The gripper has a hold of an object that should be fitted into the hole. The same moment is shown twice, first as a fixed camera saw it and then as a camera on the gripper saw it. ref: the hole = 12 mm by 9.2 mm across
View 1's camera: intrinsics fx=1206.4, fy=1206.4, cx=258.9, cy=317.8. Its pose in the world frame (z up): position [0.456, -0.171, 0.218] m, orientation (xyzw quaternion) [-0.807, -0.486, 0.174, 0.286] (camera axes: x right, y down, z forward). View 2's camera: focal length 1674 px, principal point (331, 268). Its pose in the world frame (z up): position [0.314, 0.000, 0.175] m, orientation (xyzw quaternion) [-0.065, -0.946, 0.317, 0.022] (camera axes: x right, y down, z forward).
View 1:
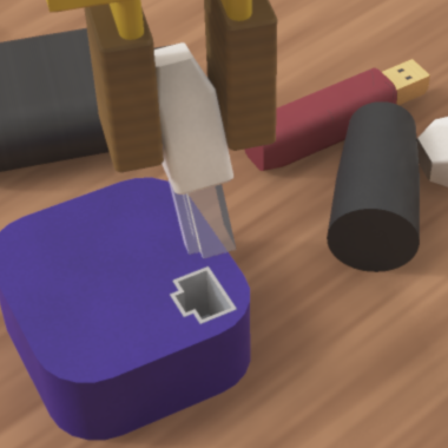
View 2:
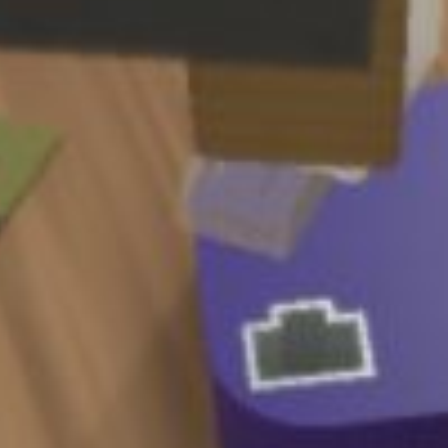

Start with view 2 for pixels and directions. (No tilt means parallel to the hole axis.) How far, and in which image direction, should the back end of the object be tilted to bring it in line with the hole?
22° to the left

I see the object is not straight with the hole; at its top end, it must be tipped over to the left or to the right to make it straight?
It must be tipped to the left.

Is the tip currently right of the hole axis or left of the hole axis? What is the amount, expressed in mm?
7 mm left

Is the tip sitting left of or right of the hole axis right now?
left

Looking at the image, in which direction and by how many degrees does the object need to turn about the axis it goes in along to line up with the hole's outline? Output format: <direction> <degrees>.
counterclockwise 12

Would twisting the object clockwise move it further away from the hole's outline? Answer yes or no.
Yes
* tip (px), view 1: (214, 242)
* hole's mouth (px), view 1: (204, 294)
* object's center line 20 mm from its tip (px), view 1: (192, 149)
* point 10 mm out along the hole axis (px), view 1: (202, 263)
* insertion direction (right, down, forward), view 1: [0.00, 0.63, 0.78]
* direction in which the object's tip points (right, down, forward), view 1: [0.18, 0.84, 0.51]
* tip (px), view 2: (232, 220)
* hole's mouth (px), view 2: (308, 350)
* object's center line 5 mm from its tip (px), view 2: (249, 188)
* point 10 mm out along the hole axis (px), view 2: (307, 297)
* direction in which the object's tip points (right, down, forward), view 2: [-0.37, 0.61, 0.71]
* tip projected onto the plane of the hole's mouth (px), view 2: (242, 353)
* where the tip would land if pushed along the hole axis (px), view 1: (217, 318)

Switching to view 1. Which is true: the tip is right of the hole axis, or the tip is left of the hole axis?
right

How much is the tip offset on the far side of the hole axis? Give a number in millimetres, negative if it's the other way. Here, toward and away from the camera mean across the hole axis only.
-7

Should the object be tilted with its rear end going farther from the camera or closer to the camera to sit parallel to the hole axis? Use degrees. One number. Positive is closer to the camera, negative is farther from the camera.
20

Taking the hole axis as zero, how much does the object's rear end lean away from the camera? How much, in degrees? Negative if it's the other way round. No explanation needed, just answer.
20
